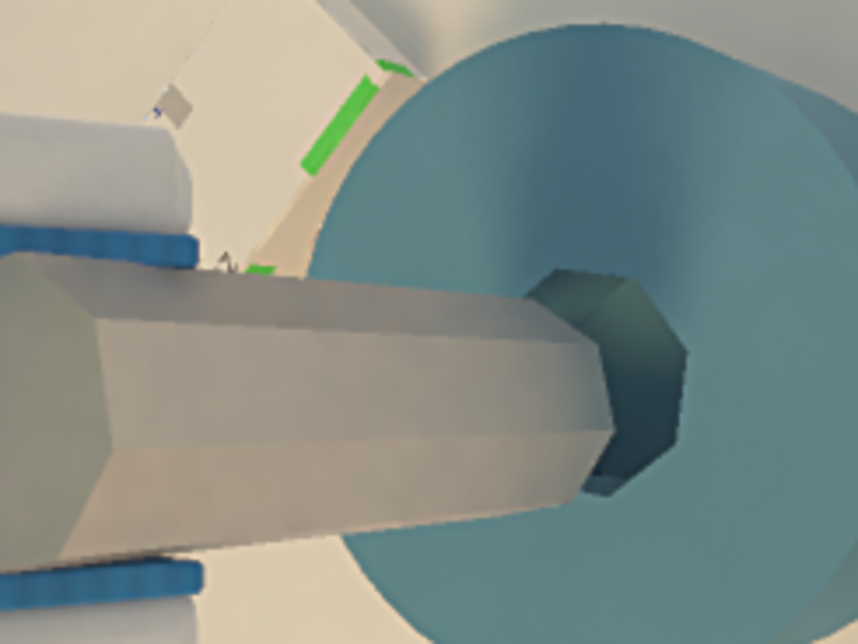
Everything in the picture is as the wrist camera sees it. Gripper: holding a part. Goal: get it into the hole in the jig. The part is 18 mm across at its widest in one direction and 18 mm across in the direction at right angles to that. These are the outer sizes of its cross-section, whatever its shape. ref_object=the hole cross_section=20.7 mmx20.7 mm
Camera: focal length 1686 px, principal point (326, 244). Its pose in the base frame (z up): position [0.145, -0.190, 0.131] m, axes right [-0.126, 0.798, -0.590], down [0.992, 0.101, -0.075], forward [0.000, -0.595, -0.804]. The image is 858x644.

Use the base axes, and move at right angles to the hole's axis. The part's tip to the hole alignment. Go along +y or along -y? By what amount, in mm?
1 mm -y
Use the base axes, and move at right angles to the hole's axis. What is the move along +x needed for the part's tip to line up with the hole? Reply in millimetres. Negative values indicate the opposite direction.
-2
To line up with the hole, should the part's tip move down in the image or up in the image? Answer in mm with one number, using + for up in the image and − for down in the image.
+2
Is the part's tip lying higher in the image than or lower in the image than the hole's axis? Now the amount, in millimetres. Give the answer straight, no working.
2 mm lower
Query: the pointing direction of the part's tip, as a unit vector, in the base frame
[0.00, -0.01, -1.00]
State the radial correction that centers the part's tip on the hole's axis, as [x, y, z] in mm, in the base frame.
[-2.4, -0.8, 0.0]
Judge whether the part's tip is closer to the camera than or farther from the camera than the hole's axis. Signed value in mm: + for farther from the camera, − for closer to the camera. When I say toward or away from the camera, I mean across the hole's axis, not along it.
0
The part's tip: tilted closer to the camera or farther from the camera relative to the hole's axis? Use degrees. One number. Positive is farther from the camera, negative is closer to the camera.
0
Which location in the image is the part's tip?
(515, 407)
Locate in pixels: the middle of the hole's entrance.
(581, 381)
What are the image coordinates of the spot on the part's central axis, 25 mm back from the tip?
(355, 410)
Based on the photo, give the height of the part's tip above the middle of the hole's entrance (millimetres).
13
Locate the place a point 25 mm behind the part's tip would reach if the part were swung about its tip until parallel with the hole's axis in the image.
(352, 409)
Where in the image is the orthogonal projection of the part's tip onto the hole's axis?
(511, 379)
